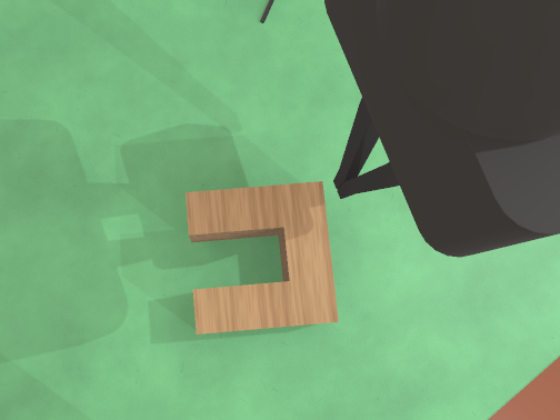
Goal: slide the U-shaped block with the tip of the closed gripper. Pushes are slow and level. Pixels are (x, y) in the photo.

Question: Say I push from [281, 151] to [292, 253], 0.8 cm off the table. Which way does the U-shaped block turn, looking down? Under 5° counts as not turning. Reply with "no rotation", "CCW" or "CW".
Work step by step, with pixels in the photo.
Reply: In the photo, it goes mostly down.
The center of mass is at [266, 258].
The push's line passes right of the center of mass.
Pushing down, right of the center of mass, turns it clockwise.
Answer: CW
